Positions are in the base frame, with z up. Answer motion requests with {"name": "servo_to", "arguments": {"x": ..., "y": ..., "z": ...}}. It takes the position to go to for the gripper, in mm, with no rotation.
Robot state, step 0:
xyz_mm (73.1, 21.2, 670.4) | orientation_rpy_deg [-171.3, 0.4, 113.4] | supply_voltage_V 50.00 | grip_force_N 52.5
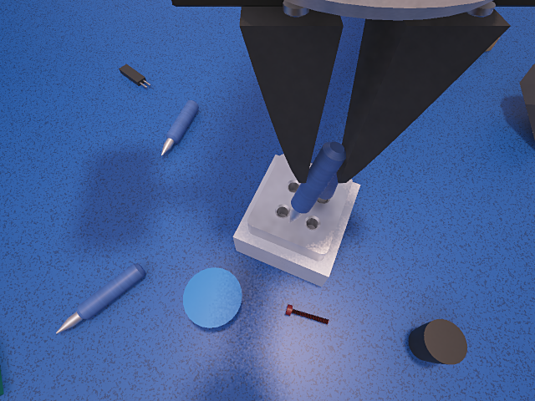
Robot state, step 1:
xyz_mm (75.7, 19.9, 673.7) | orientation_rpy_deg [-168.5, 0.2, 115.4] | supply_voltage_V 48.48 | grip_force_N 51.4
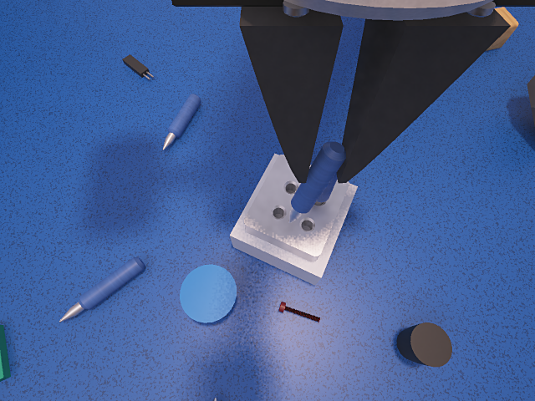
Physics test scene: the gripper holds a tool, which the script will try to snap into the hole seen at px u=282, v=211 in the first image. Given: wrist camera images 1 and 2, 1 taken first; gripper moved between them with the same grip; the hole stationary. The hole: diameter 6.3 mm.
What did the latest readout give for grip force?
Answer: 51.4 N
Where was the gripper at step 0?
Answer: (73.1, 21.2, 670.4)
